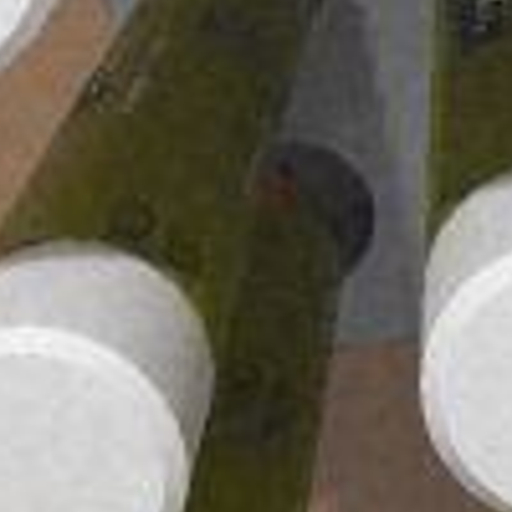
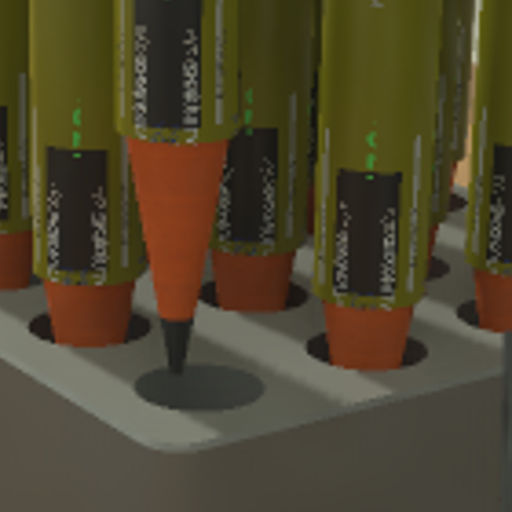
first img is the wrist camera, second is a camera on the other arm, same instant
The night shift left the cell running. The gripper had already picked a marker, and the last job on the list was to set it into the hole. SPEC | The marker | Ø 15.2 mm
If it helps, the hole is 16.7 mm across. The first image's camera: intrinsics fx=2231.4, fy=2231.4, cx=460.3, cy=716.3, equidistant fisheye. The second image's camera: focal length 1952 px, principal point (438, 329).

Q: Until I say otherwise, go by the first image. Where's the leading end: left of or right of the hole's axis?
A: left
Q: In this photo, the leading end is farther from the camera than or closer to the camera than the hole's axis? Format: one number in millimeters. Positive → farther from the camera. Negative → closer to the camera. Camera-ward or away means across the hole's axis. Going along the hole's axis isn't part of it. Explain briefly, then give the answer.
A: The first image: leading end at (284, 171), hole at (294, 218)
The second image: leading end at (176, 373), hole at (199, 387)
Let g be the gap along the axis, d the offset away from the first image's camera, and s the offset to the right in the first image
s ≈ -2.1 mm
In the first image it looks -4.6 mm out along the axis: 0.31 g + 0.95 d + 0.01 s = -4.6
In the second image it looks 1.7 mm out along the axis: 0.93 g - 0.36 d + 0.07 s = 1.7
Solving: g = 0.1 mm, d = -4.9 mm
Answer: -4.9
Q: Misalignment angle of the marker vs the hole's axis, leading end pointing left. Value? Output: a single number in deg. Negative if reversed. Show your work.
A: Leading end at (284, 171)
50 mm back along its center line: (240, 340)
If it were straight, that would be at (243, 344)
The difference has a component of 3.4 px left
At about 12.15 px/mm, that's 3.4 / 12.15 = 0.3 mm
Its back end leans asin(0.3 / 50) = 0° that way
Answer: 0
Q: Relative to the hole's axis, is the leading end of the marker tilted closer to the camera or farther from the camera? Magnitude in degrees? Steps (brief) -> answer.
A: If it were straight, the marker would be seen about 17° from end-on
It's seen about 17° from end-on
Its back end leans 17 - 17 = 0°
Answer: 0°
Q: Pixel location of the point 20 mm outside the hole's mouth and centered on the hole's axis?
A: (281, 282)
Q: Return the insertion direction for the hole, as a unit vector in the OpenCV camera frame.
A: [0.00, -0.51, 0.86]
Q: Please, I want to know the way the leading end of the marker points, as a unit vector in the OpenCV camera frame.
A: [0.00, -0.50, 0.86]
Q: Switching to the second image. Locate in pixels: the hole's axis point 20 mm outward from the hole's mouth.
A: (202, 236)
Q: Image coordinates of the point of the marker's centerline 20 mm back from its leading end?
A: (177, 224)
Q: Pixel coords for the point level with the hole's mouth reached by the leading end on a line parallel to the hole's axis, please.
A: (176, 374)
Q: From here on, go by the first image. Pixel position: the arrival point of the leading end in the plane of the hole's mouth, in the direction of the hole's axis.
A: (284, 171)
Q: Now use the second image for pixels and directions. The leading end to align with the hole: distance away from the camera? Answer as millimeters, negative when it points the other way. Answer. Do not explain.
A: -4.3
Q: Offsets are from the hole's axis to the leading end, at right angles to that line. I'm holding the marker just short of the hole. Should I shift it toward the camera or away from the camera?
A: I should shift it toward the camera.
